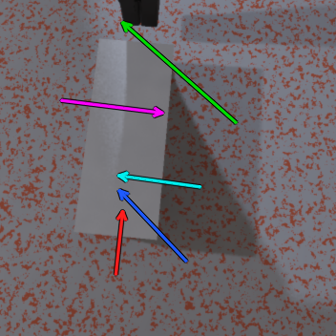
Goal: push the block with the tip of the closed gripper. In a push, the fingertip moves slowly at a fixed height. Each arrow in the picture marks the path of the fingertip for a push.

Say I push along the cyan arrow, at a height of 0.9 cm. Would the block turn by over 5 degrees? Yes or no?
Yes
